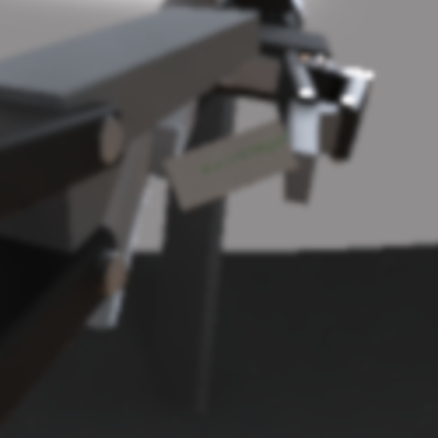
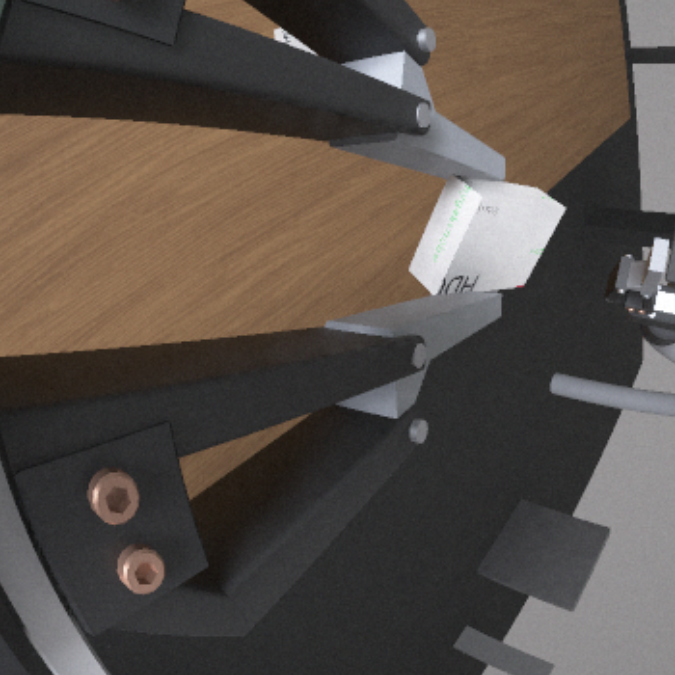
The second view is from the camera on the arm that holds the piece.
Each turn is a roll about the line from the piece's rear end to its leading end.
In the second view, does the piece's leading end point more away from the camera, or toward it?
Away

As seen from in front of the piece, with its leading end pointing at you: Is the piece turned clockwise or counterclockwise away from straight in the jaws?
Counterclockwise

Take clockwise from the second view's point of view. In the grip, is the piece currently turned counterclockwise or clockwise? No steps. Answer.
Clockwise
